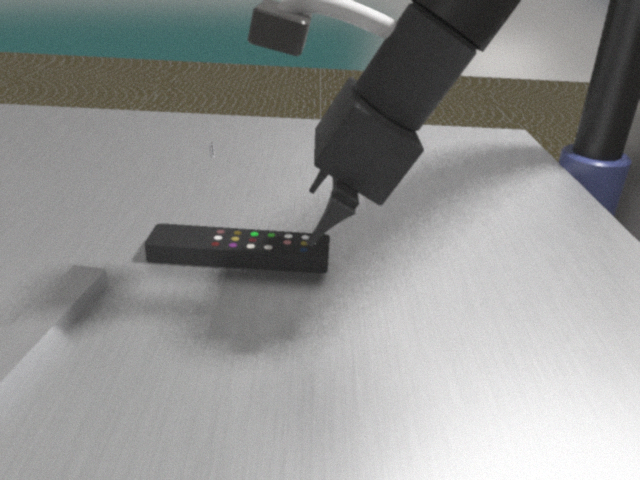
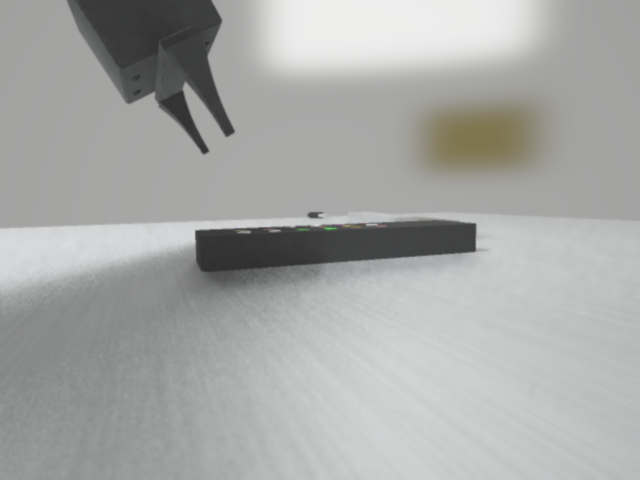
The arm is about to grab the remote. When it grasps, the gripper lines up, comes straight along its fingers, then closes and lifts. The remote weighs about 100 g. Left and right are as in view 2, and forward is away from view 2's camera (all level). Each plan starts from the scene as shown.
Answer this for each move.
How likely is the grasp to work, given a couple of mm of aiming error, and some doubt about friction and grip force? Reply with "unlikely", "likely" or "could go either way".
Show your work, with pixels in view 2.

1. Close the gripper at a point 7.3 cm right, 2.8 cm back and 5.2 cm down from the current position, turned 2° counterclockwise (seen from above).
Open fingertips: (303, 225) and (377, 236)
Their height above the table: 1.6 cm
Way in: clear.
The fingers overlap it by 0.3 cm from their tips.
Width at the pads: 4.3 cm
Once gripped, the pads press on it head-on.
Weight: about 100 g
Center of mass: (341, 241)
The pads can hold that.
Answer: likely

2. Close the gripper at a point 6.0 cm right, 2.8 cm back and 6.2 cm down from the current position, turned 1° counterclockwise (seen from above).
Open fingertips: (286, 240) and (348, 258)
Their height above the table: 0.6 cm
Way in: clear.
The fingers overlap it by 1.5 cm from their tips.
Width at the pads: 4.3 cm
Once gripped, the pads press on it head-on.
Weight: about 100 g
Center of mass: (341, 241)
The pads can hold that.
Answer: likely

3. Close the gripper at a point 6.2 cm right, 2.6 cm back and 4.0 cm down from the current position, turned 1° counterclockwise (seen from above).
Open fingertips: (288, 207) and (352, 211)
Their height above the table: 2.8 cm
Way in: clear.
Between the pads: nothing. They close 1.0 cm short of it.
Answer: unlikely

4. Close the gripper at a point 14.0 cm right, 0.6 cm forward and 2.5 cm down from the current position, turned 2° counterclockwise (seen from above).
Open fingertips: (394, 184) and (491, 179)
Their height above the table: 4.4 cm
Way in: clear.
Between the pads: nothing. They close 2.8 cm short of it.
Answer: unlikely
